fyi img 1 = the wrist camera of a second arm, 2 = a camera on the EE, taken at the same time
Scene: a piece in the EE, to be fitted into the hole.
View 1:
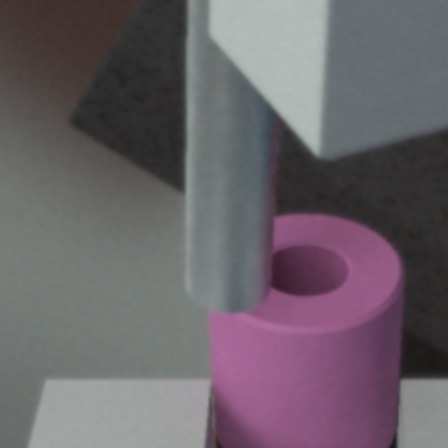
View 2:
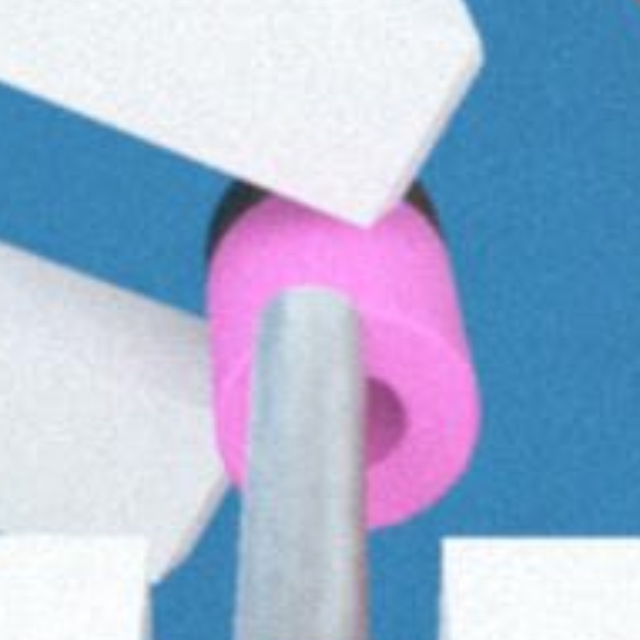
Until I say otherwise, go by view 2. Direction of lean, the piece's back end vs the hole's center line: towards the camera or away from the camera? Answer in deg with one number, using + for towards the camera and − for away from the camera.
-1
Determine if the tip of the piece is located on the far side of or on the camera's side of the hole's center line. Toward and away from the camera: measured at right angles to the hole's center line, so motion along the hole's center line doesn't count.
Camera's side
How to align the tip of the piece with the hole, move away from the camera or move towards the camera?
Away
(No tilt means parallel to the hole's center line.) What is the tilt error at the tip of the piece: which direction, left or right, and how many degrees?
Right, 5°
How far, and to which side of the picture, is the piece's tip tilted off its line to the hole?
5° to the right
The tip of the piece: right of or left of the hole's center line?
Left
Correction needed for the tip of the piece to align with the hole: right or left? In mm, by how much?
1.4 mm right
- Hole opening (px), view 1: [305, 267]
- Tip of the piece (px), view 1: [228, 285]
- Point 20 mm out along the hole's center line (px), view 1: [305, 40]
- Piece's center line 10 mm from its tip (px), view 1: [231, 177]
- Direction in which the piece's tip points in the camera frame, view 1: [-0.06, 0.75, 0.66]
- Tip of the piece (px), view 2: [310, 334]
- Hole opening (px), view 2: [347, 426]
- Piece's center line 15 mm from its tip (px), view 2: [305, 488]
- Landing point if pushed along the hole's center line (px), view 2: [308, 311]
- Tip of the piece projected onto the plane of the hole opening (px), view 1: [229, 312]
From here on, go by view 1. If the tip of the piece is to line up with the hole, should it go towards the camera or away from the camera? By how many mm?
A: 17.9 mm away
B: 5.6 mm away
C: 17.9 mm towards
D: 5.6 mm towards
B
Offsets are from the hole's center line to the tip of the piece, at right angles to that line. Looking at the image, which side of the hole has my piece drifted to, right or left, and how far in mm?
Left, 6.0 mm
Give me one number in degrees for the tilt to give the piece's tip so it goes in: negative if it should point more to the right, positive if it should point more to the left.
-3°
